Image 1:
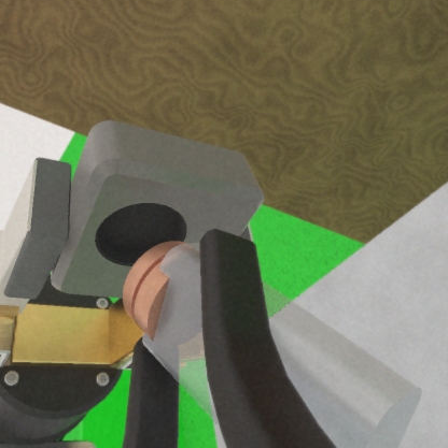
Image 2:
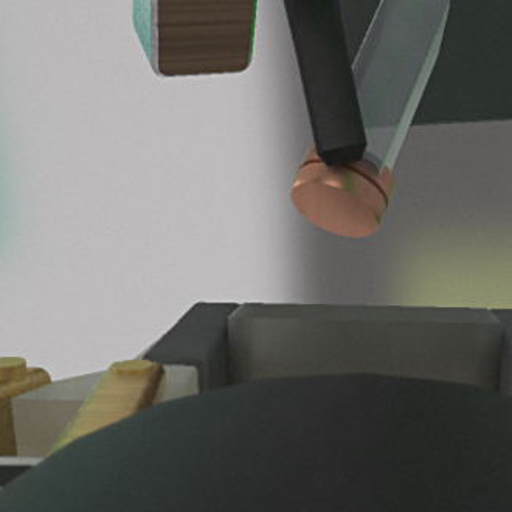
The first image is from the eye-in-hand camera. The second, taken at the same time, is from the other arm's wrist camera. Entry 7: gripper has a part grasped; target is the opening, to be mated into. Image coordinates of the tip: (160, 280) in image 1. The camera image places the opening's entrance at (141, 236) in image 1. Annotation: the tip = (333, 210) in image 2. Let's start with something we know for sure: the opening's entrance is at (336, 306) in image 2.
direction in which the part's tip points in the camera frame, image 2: [-0.34, 0.89, -0.31]
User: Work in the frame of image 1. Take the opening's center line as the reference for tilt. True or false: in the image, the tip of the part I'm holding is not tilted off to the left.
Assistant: False
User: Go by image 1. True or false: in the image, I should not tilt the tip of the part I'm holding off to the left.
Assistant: True
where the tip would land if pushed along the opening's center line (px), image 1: (147, 217)
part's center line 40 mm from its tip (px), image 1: (333, 430)
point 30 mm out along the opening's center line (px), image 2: (339, 133)
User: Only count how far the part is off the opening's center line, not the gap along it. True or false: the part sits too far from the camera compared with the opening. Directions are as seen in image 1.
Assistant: False
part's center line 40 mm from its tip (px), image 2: (404, 44)
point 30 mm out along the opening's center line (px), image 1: (164, 356)
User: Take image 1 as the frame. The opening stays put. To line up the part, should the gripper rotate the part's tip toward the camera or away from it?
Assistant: Rotate the tip 11.5° toward the camera.
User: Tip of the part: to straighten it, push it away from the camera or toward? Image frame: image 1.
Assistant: Toward
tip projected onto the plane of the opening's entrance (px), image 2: (331, 306)
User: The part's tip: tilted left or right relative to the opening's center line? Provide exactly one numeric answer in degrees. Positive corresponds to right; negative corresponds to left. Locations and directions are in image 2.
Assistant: -19.5
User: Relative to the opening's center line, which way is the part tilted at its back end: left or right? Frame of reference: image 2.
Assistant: right
